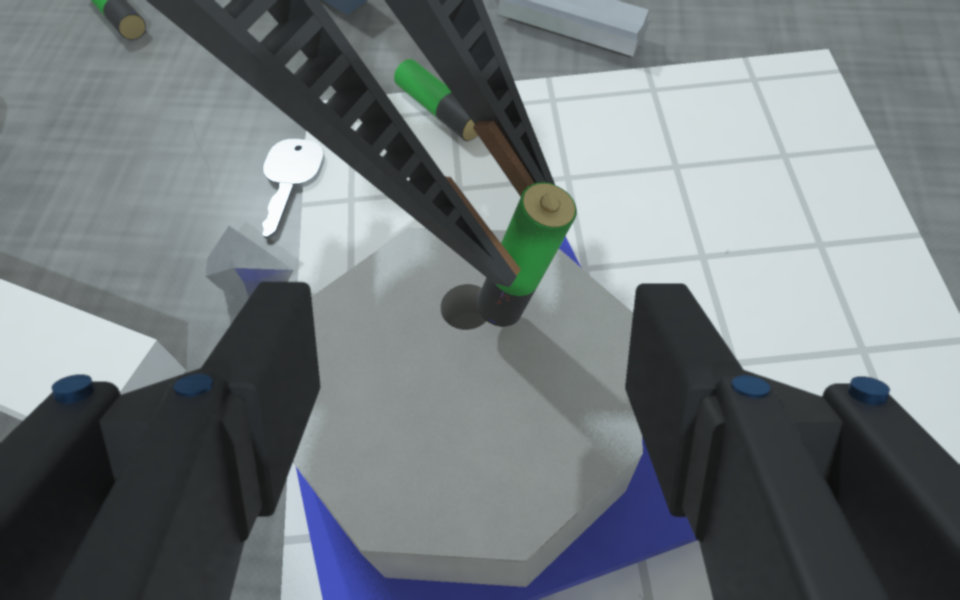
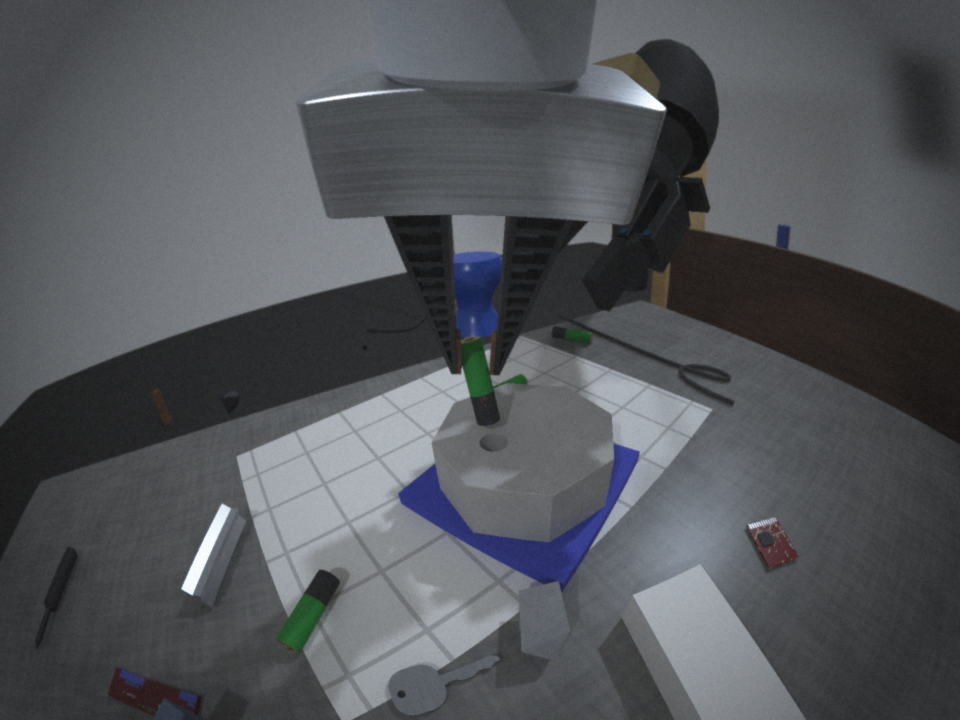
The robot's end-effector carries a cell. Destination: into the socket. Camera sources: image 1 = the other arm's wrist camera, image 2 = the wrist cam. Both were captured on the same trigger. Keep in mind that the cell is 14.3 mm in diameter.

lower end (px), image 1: [499, 306]
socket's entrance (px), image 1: [466, 306]
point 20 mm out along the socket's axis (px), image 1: [461, 272]
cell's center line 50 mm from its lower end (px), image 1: [549, 204]
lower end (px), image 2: [488, 421]
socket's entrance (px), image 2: [493, 442]
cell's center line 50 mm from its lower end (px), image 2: [468, 339]
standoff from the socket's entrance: 7 mm
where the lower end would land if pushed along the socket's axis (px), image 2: [489, 430]
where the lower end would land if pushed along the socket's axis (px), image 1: [500, 318]
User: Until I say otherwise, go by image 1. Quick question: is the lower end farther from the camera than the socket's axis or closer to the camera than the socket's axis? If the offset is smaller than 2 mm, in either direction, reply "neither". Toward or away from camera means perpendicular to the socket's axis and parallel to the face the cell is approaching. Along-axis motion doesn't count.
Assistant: closer
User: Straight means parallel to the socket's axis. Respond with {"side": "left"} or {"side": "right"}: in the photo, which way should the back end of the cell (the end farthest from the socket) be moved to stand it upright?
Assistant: {"side": "left"}
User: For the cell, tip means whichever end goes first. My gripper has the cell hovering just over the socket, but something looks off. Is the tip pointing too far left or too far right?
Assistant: Too far left.
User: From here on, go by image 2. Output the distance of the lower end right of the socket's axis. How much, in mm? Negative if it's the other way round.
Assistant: -2
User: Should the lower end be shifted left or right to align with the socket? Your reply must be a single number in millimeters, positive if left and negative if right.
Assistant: -2
